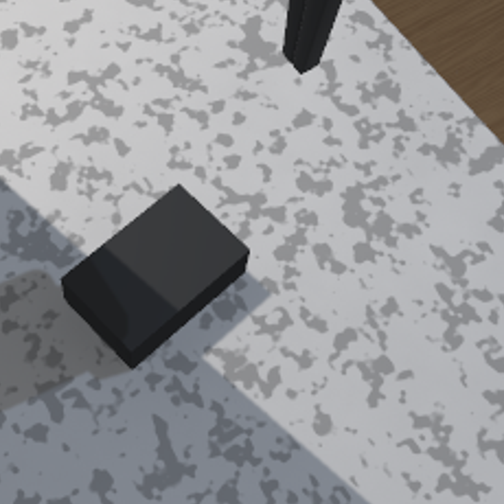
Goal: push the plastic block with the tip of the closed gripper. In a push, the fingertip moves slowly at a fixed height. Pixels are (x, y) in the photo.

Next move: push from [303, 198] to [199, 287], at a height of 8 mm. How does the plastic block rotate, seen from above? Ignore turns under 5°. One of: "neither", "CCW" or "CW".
CW
